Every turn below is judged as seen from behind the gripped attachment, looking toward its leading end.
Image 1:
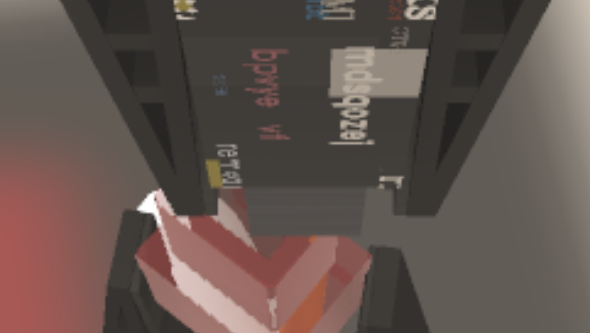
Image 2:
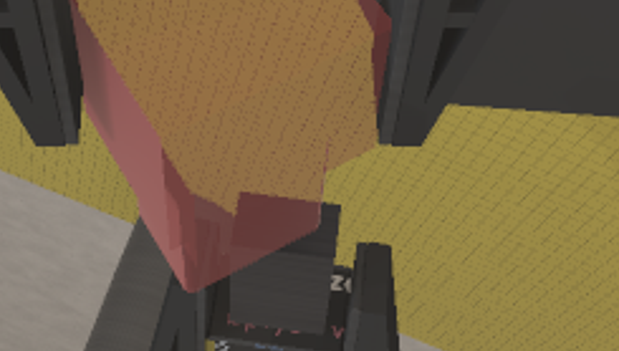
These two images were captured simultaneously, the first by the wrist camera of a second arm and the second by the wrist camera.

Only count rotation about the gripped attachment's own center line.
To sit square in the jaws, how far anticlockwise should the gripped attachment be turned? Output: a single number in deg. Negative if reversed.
-30

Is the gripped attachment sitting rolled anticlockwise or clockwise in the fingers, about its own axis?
Anticlockwise
